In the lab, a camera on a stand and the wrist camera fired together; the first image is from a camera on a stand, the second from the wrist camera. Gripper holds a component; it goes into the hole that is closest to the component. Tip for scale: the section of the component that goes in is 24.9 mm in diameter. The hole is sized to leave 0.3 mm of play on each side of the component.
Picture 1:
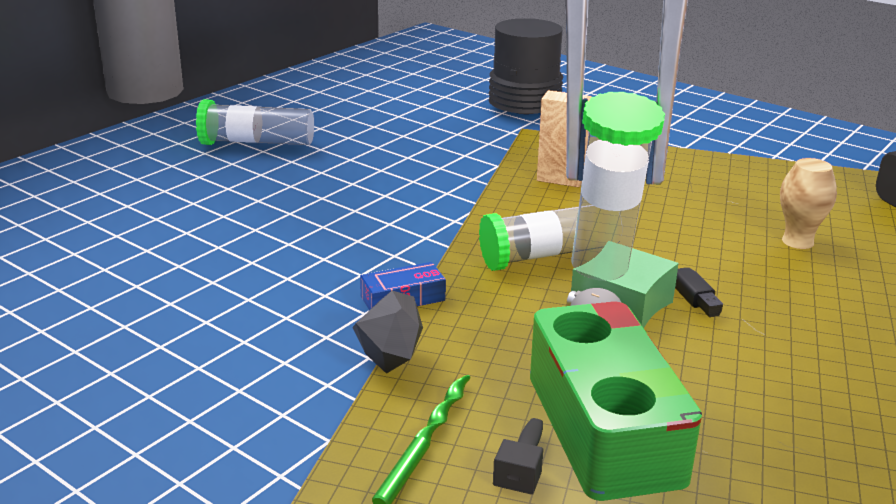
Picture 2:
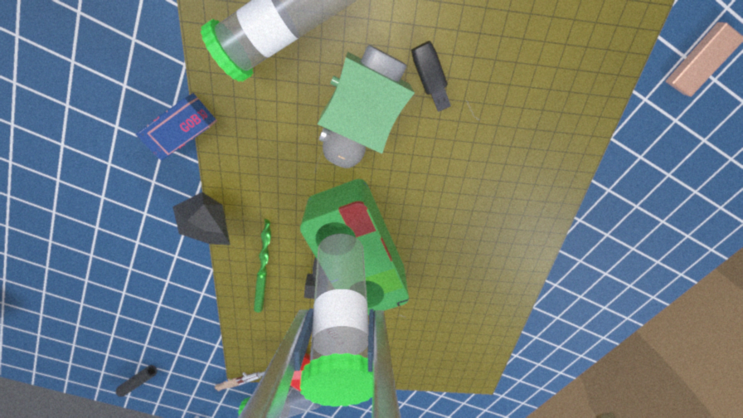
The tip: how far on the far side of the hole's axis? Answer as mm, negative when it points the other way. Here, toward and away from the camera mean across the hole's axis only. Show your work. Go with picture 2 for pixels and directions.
Picture 2: tip at (340, 249), hole at (335, 239)
Picture 1: tip at (599, 264), hole at (582, 327)
Let g be the gap along the axis, d the offset away from picture 2's camera, and s the offset to the right in picture 2
s ≈ 3.6 mm
In picture 2 it looks 5.1 mm out along the axis: 0.58 g + 0.82 d - 0.01 s = 5.1
In picture 1 it looks 27.8 mm out along the axis: 0.84 g - 0.53 d - 0.07 s = 27.8
Solving: g = 25.8 mm, d = -12.0 mm
=> -12.0
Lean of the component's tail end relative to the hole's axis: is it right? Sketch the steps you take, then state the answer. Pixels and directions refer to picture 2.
Tip at (340, 249)
50 mm back along its center line: (340, 329)
If it were straight, that would be at (334, 318)
The difference has a component of 7.3 px right
At about 2.29 px/mm, that's 7.3 / 2.29 = 3.2 mm
Its tail end leans asin(3.2 / 50) = 4° that way, so its tip points left
=> Yes
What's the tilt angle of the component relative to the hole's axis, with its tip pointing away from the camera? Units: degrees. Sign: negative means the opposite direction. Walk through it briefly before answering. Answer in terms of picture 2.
Tip at (340, 249)
50 mm back along its center line: (340, 329)
If it were straight, that would be at (334, 318)
The difference has a component of 11.9 px away from the camera
At about 1.61 px/mm, that's 11.9 / 1.61 = 7.4 mm
Its tail end leans asin(7.4 / 50) = 9° that way, so its tip points toward the camera
=> -9
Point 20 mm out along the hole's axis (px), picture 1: (585, 287)
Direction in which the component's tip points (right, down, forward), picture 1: [-0.04, 0.79, 0.62]
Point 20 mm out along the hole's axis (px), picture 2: (333, 259)
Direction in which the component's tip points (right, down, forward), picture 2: [-0.06, -0.63, 0.77]
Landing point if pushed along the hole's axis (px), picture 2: (343, 224)
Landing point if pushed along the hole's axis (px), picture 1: (594, 314)
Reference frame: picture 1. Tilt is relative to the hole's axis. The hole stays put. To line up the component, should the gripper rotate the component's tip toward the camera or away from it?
Rotate the tip 9° toward the camera.
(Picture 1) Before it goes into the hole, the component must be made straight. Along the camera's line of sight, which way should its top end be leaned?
Away from the camera
